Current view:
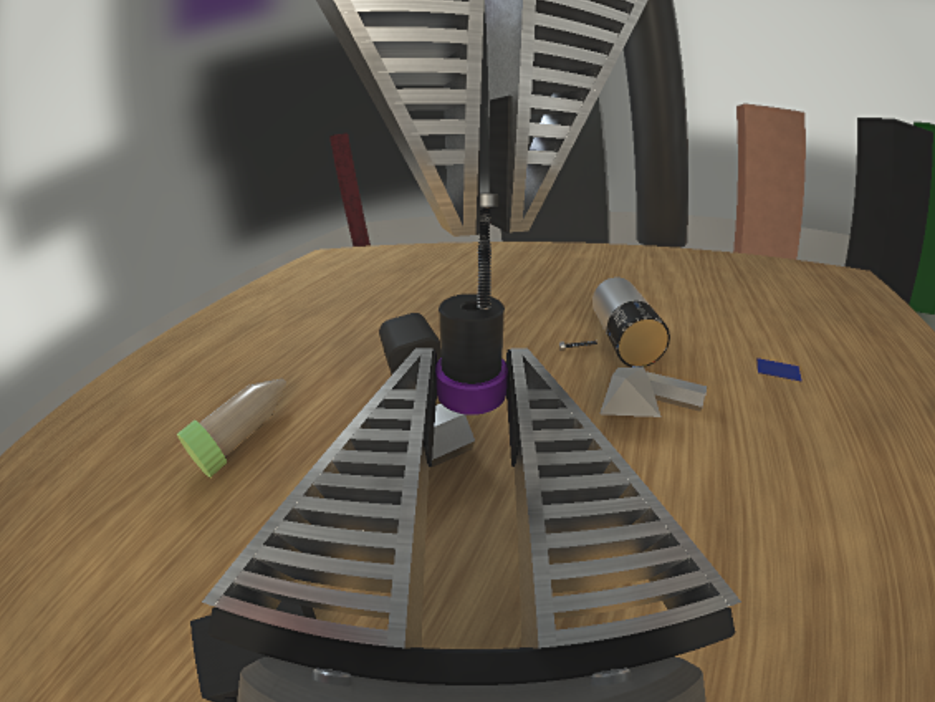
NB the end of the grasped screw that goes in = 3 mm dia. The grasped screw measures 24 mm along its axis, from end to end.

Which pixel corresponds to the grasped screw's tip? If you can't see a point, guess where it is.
(484, 307)
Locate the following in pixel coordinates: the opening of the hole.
(471, 305)
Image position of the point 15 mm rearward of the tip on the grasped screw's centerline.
(484, 236)
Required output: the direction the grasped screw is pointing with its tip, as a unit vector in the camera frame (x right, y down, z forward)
[0.01, 0.96, 0.29]
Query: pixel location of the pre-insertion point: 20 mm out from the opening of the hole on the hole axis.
(471, 214)
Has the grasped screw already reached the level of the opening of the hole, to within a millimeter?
yes
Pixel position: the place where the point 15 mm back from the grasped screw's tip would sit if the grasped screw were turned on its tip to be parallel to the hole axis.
(485, 238)
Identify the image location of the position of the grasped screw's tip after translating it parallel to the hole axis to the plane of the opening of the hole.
(484, 310)
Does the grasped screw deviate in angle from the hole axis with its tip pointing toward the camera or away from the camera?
toward
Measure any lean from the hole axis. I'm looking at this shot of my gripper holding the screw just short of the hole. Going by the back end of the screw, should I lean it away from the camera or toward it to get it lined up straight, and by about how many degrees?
Toward the camera, 12°
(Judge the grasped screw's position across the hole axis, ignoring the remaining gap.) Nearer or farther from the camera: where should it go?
farther
